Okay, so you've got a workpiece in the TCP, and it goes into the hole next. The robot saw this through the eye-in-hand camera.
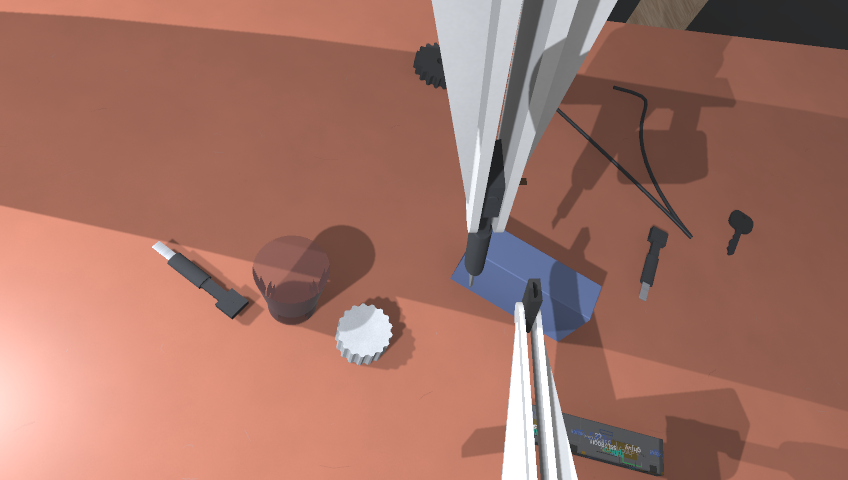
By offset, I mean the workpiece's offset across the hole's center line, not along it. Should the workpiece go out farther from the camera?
Yes
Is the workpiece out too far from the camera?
No
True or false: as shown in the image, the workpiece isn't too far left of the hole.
False
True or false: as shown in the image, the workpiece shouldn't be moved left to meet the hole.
True
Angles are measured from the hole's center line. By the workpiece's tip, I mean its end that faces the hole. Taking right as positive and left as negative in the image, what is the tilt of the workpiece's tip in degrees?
-3°
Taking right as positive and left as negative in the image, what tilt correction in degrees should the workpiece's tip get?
3°
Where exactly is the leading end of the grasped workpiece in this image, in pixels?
(470,280)
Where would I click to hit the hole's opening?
(535,289)
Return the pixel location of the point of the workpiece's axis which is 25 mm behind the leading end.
(477,247)
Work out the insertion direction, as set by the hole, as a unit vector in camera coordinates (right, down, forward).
[0.05, 0.46, 0.88]
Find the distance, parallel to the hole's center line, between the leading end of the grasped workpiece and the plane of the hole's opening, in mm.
11 mm
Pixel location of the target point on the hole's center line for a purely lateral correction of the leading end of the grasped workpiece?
(539,278)
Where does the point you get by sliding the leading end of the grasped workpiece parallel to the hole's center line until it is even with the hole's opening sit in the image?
(470,291)
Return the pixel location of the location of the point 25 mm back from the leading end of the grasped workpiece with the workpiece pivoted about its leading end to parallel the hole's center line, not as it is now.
(472,247)
